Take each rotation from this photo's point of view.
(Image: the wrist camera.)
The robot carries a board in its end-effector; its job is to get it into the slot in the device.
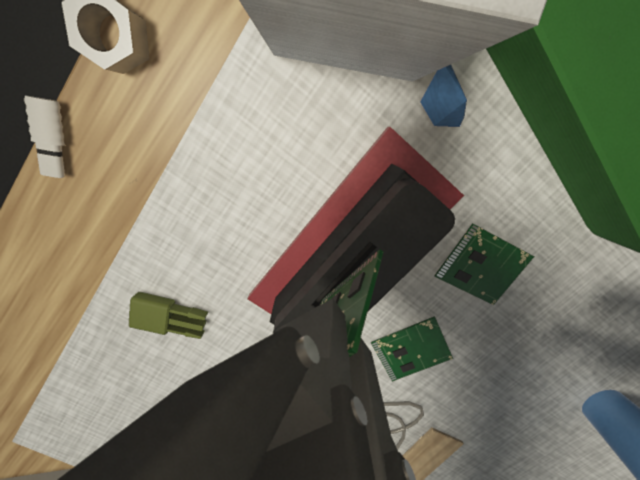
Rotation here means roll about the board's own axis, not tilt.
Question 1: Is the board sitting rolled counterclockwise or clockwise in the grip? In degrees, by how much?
Counterclockwise, 20°
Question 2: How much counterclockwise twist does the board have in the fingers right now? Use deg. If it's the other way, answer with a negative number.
20
